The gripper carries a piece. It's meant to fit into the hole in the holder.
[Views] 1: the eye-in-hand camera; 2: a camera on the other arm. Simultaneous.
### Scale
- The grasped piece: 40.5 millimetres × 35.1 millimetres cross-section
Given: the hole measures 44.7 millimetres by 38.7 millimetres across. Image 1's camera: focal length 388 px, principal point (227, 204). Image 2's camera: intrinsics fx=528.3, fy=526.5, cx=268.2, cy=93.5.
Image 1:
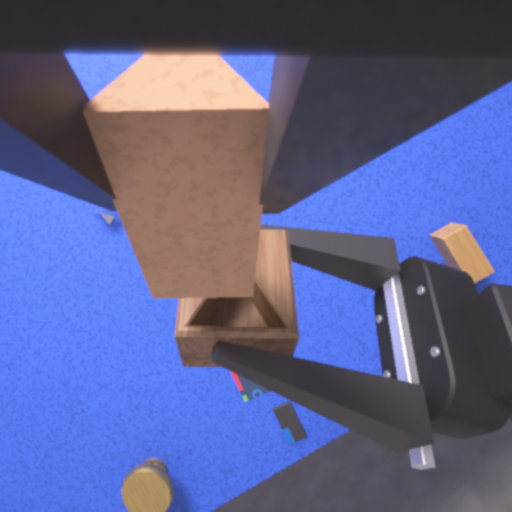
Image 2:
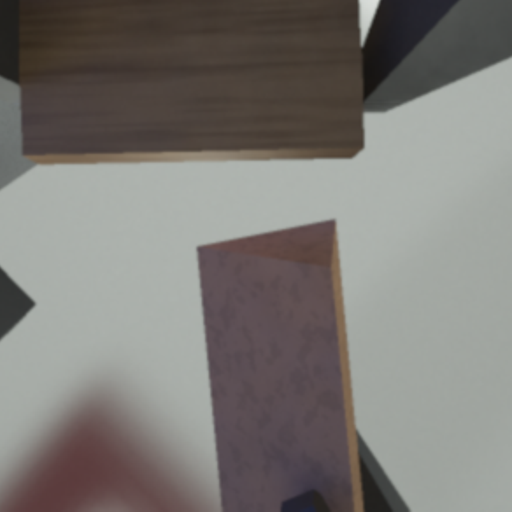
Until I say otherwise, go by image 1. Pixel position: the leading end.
(203, 271)

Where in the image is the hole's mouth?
(237, 299)

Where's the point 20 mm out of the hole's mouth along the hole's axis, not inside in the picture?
(237, 278)

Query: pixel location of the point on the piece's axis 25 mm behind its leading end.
(199, 240)

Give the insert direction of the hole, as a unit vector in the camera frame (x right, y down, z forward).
[0.00, 0.64, 0.76]

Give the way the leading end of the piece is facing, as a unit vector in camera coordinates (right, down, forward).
[0.01, 0.60, 0.80]

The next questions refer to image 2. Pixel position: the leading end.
(286, 241)

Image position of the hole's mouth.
(276, 144)

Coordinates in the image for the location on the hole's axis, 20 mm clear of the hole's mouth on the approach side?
(279, 234)

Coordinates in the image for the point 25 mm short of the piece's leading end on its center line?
(296, 341)

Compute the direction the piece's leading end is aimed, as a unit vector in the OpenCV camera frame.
[-0.09, -1.00, 0.00]

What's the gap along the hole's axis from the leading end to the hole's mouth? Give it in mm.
25.8 mm

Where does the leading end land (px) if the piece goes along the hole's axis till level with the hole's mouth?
(283, 138)

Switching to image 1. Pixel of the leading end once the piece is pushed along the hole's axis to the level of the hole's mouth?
(206, 299)

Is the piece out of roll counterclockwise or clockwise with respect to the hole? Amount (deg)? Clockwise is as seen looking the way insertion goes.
2° counterclockwise

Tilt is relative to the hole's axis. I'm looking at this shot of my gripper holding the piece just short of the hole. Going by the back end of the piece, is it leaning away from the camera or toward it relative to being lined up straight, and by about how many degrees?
Toward the camera, 3°
